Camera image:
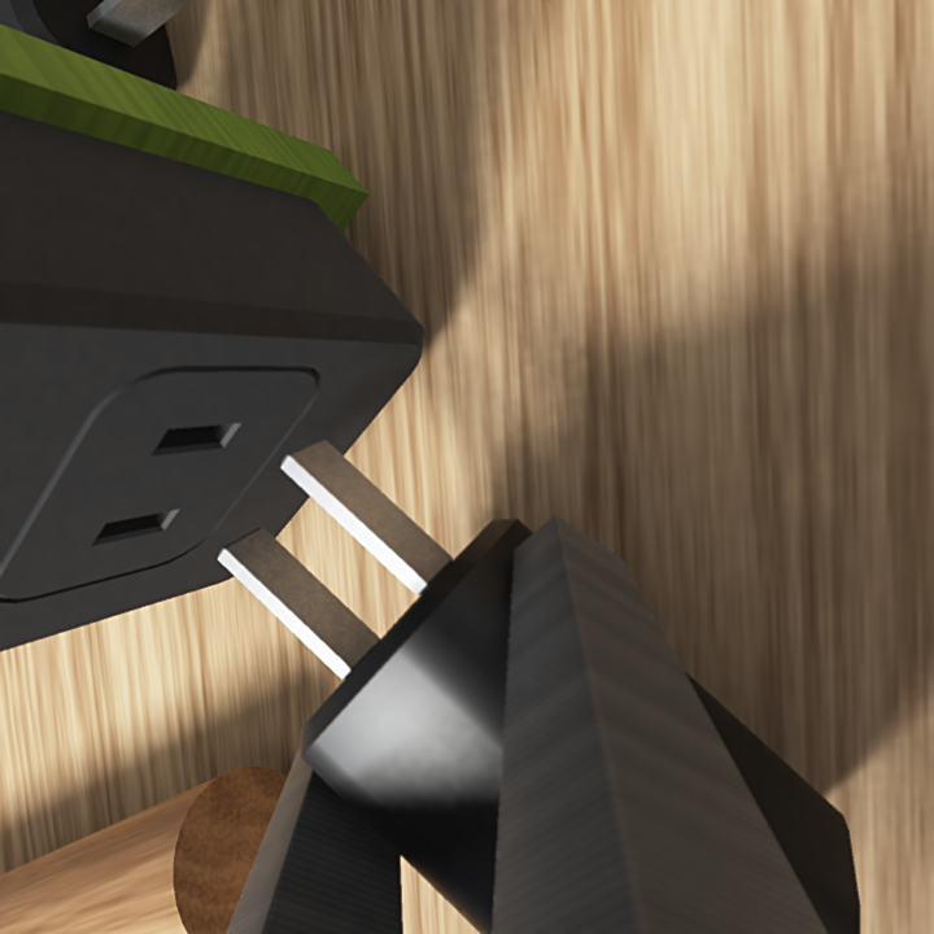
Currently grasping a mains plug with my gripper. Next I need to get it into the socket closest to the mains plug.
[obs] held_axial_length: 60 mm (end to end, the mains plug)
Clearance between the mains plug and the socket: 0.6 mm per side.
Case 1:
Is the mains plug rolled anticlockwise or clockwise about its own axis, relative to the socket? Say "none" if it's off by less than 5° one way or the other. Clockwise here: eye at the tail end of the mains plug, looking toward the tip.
none
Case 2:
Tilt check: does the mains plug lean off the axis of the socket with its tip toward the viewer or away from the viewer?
Toward
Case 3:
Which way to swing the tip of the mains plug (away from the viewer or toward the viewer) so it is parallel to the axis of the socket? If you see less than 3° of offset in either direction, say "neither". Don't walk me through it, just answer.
Away
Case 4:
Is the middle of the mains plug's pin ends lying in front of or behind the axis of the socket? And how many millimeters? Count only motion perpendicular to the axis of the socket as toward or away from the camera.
Behind, 1.8 mm
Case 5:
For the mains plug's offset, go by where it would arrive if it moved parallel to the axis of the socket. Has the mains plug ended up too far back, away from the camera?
Yes
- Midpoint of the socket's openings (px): (166, 484)
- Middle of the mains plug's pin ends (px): (268, 496)
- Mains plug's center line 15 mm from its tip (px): (382, 604)
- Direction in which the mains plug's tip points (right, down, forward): [-0.74, -0.67, 0.09]
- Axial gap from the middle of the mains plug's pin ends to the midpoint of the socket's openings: 5.9 mm
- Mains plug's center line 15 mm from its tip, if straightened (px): (359, 621)
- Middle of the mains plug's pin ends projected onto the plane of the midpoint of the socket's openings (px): (235, 451)
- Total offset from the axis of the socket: 7.2 mm
